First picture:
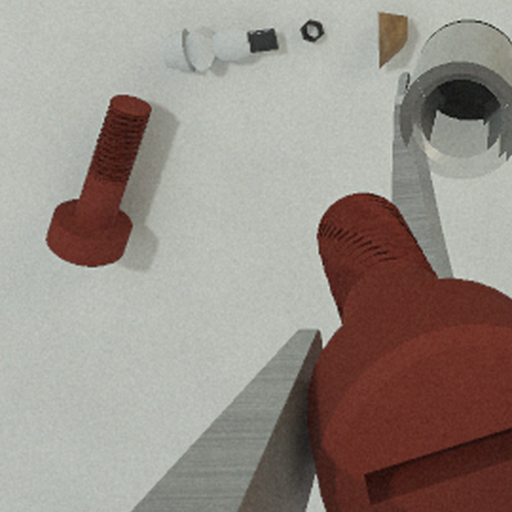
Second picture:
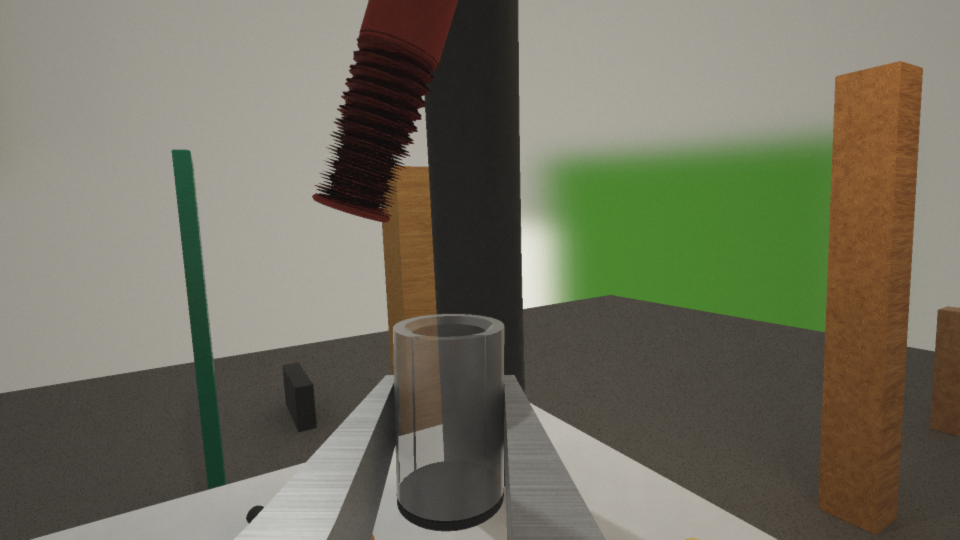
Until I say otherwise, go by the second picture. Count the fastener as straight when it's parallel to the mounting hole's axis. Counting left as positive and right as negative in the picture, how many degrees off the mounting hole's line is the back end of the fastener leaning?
-18°

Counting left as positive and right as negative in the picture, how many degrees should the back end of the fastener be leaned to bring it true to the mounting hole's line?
18°

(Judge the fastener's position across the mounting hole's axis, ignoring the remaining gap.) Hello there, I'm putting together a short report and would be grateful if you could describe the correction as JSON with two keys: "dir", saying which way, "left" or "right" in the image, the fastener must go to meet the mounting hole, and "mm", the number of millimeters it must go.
{"dir": "right", "mm": 25}

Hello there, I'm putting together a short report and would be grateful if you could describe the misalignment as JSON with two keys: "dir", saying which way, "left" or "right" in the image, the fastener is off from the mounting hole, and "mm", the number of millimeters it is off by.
{"dir": "left", "mm": 25}

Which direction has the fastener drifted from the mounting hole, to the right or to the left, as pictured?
It has drifted to the left.

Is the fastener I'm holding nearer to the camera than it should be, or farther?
It's nearer than it should be.

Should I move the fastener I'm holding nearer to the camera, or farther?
I should move it farther.

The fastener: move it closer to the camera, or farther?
Farther
